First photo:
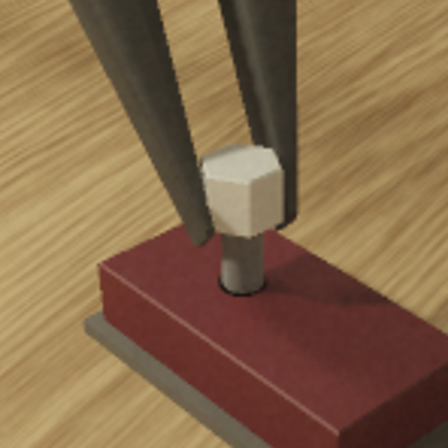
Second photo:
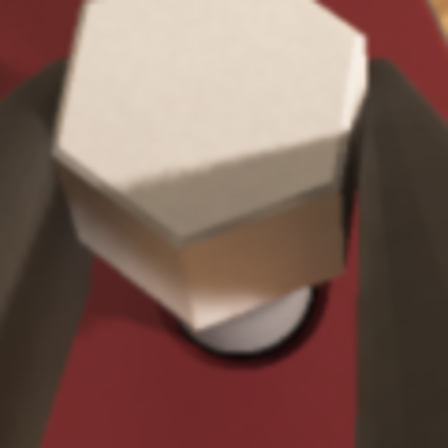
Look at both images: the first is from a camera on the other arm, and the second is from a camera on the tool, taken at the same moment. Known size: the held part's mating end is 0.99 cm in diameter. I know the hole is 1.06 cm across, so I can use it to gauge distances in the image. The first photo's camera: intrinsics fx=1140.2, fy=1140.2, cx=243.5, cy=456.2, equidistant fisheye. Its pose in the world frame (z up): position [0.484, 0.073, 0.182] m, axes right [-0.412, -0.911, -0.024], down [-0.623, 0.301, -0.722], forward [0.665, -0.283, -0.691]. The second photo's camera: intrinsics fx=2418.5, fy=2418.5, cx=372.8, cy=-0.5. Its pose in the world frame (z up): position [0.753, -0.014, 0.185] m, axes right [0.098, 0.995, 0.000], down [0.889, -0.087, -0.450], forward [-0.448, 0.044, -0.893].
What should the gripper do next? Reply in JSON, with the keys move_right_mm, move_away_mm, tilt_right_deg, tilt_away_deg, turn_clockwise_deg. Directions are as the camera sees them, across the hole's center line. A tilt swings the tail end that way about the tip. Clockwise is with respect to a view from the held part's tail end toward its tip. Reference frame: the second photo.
{"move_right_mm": 0.1, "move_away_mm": -0.1, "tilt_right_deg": 0, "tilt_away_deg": 0, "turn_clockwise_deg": 0}
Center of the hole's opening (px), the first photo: (242, 281)
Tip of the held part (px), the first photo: (243, 281)
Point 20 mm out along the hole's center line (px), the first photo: (240, 211)
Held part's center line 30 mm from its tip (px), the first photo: (241, 173)
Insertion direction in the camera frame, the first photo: [0.02, 0.72, 0.69]
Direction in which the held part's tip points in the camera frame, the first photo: [0.02, 0.72, 0.69]
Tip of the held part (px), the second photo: (240, 284)
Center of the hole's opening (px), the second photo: (242, 286)
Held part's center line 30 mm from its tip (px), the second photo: (212, 112)
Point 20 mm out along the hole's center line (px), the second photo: (227, 178)
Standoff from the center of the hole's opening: 0 mm
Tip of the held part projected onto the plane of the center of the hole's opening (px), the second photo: (240, 285)
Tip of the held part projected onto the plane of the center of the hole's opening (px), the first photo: (243, 281)
